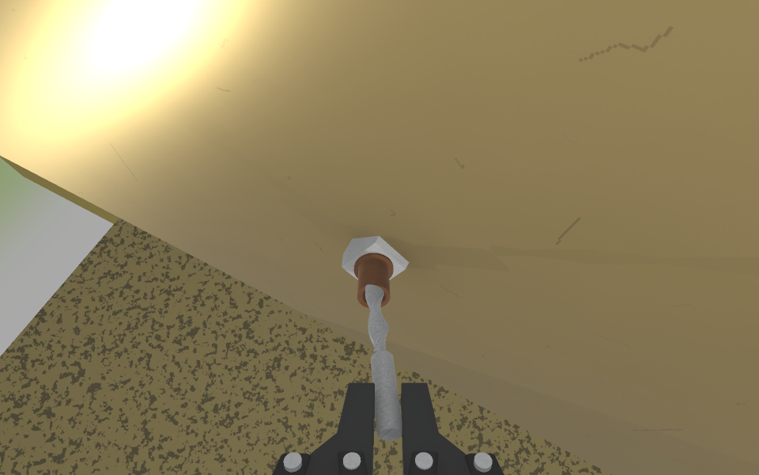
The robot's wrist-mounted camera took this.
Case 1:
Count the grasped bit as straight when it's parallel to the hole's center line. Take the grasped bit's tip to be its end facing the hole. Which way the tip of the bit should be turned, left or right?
It should be turned to the right.

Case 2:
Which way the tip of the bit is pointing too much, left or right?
It points too much to the left.

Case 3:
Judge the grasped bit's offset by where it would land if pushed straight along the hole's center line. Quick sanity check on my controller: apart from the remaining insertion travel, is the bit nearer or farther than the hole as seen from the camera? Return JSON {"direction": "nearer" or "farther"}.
{"direction": "nearer"}

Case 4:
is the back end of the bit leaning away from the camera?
no

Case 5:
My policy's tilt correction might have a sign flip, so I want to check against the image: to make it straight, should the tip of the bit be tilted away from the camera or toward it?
The tip should be tilted toward the camera.

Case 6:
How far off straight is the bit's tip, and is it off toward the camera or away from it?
3°, away from the camera
